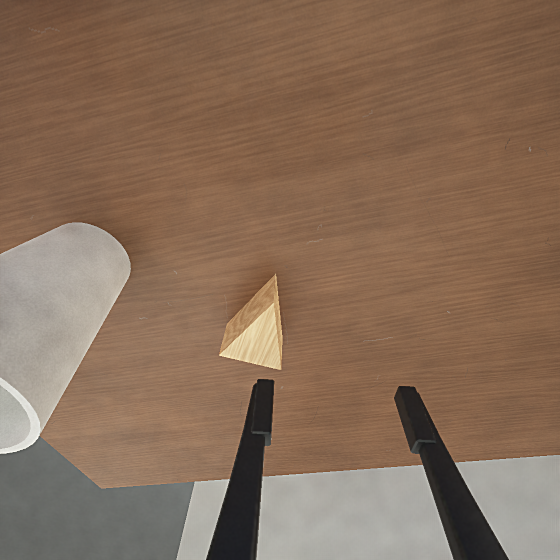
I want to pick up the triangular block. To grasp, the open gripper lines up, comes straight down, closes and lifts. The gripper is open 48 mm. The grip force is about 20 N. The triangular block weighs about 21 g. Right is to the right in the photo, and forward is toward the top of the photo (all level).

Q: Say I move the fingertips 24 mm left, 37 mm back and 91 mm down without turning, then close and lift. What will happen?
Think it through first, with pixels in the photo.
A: Open fingertips: (247, 310) and (314, 313)
Their height above the table: 1 mm
Way in: a finger hits the triangular block at (240, 344).
Answer: A finger hits the triangular block on the way in.

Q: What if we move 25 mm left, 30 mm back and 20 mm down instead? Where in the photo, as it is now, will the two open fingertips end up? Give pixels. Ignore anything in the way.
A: (226, 389) and (321, 394)
